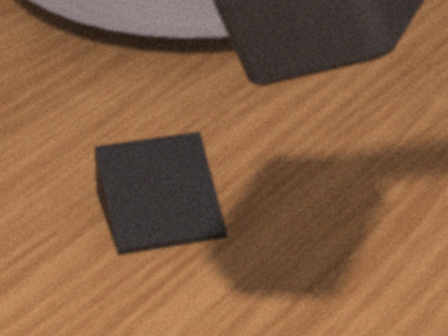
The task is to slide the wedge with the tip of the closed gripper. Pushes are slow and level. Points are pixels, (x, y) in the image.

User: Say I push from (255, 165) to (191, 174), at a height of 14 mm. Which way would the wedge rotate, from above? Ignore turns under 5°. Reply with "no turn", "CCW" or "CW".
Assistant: no turn
